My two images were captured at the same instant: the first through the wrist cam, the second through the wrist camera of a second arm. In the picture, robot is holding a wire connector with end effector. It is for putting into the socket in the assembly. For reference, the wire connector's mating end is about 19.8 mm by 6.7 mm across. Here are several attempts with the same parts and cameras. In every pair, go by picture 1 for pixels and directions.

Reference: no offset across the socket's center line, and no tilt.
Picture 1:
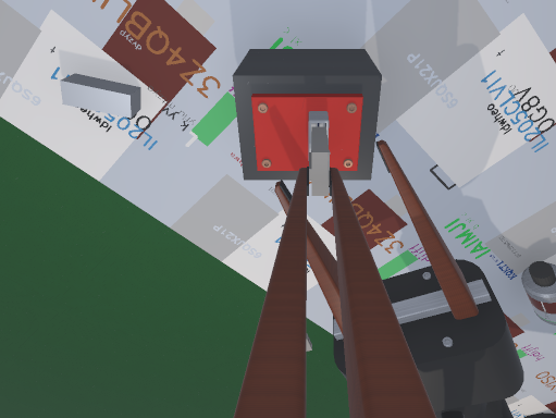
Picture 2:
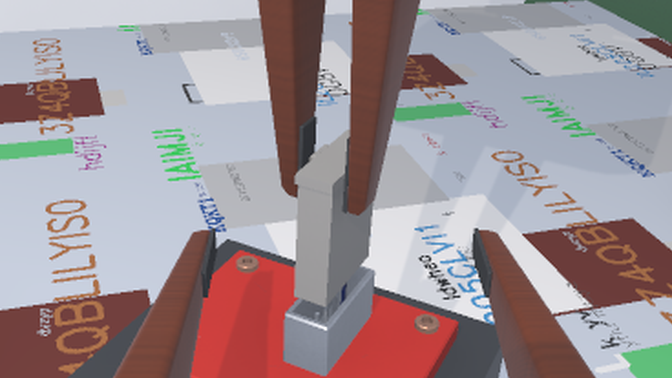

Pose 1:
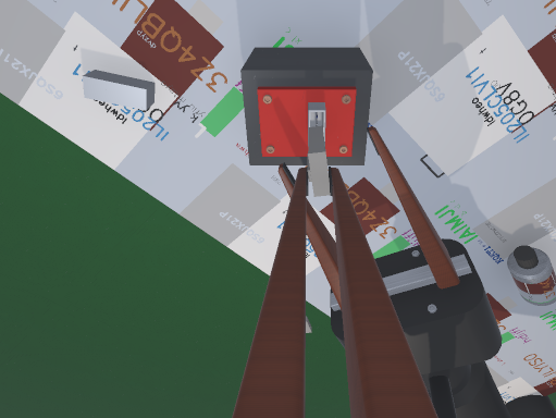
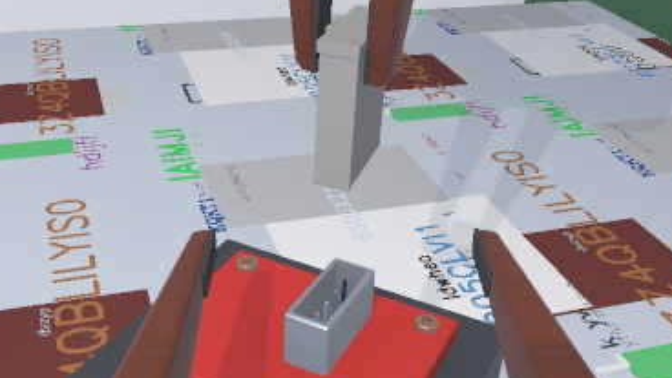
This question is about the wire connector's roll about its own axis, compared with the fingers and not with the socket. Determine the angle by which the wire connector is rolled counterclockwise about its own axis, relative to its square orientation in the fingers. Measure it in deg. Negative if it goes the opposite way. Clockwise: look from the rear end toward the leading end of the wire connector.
7

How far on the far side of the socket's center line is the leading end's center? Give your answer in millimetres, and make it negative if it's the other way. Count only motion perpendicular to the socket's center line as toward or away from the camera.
-3.9

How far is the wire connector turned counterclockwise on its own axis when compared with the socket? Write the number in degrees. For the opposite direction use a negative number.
7

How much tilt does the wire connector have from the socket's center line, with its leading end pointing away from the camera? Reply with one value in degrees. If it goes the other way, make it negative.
0
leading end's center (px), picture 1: (317, 145)

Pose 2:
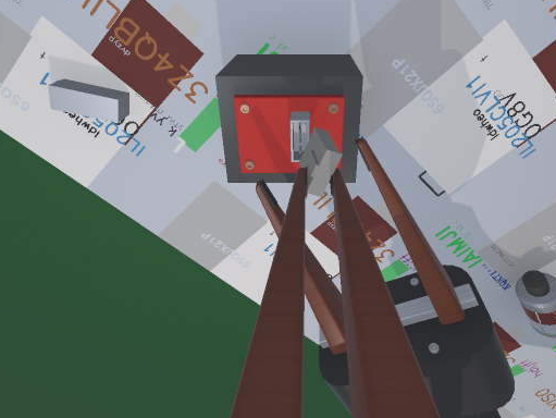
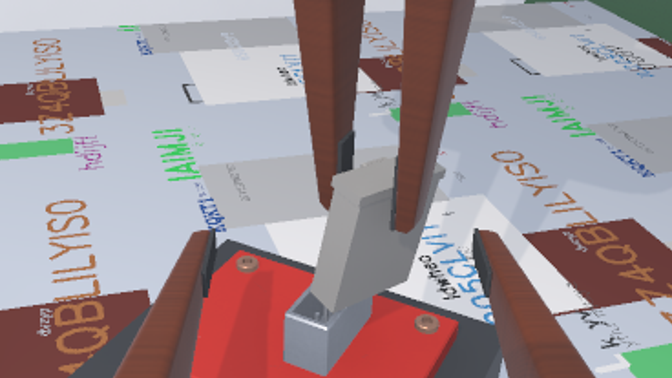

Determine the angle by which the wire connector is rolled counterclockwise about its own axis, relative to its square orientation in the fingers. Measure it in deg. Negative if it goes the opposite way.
-23

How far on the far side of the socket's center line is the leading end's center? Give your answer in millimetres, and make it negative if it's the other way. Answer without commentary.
0.9

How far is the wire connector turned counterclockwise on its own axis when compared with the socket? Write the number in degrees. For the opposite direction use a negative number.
-23

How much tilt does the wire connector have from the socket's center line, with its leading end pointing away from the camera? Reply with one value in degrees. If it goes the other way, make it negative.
0
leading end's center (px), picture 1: (313, 146)

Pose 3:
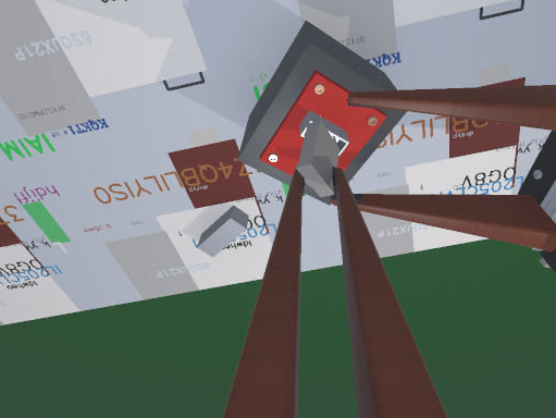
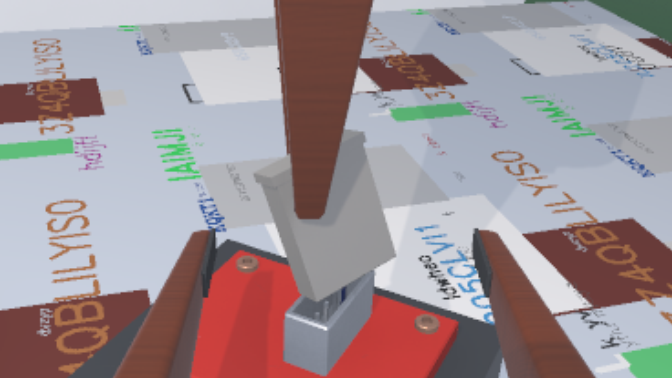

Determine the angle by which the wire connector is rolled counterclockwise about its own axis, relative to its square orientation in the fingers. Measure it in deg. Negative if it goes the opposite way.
29

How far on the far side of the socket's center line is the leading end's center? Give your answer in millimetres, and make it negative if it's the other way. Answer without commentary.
-3.4

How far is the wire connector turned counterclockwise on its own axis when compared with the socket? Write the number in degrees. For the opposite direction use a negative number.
-29

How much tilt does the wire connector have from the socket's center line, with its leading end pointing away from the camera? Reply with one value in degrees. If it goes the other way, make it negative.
-17
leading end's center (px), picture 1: (324, 135)

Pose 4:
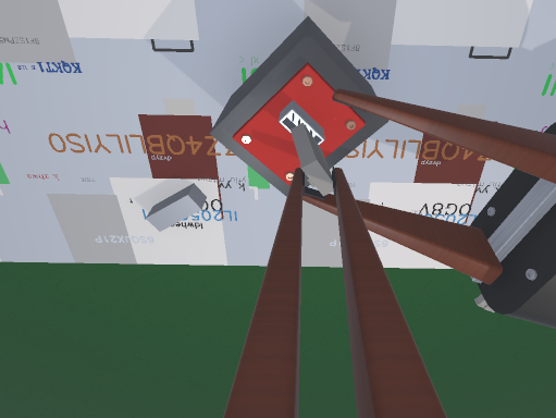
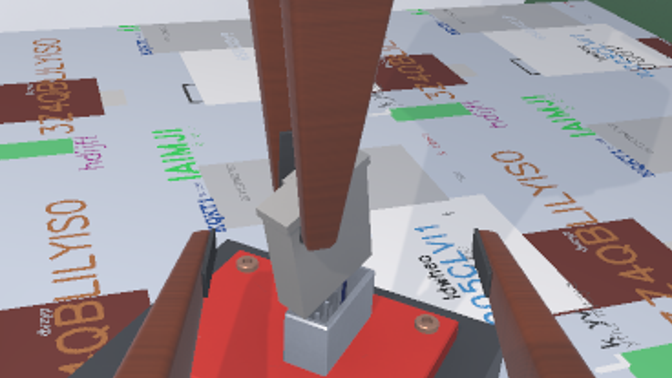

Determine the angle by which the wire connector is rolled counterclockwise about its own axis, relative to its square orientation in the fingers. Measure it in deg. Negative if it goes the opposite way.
27

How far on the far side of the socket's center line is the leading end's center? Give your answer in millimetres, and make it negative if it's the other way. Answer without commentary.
2.0

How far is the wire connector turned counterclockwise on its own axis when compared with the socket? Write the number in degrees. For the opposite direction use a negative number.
-15

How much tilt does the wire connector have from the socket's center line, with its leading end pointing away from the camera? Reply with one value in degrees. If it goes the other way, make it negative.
-12
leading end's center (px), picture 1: (306, 139)
